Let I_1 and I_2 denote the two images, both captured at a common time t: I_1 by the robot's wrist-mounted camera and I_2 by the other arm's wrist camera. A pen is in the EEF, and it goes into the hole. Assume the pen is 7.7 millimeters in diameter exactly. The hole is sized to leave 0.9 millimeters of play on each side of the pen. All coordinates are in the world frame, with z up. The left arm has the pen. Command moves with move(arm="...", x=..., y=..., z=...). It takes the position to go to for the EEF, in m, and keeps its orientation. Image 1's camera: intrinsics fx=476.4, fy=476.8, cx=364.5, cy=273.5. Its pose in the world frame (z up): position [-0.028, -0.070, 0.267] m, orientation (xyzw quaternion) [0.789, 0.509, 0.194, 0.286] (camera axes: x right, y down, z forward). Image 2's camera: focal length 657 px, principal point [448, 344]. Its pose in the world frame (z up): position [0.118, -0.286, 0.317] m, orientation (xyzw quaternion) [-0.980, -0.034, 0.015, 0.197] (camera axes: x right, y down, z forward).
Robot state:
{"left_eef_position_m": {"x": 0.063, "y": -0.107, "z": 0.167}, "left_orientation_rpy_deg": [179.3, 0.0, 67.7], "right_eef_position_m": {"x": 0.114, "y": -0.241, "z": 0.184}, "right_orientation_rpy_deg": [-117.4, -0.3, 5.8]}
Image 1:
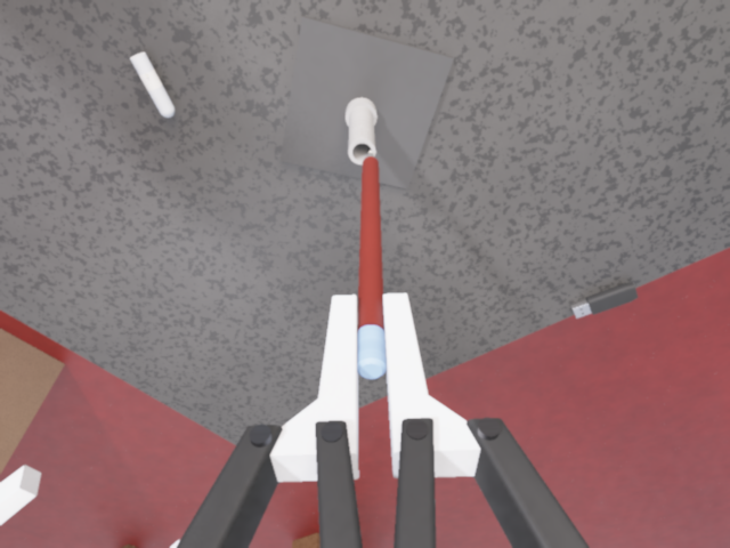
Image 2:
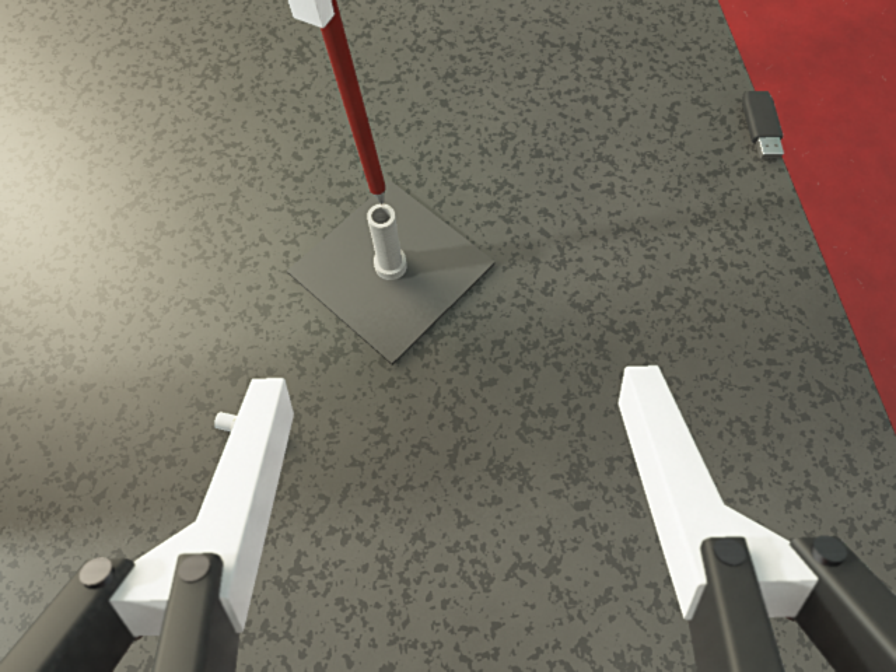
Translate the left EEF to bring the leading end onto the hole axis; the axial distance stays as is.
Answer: move(arm="left", x=0.062, y=-0.111, z=0.167)
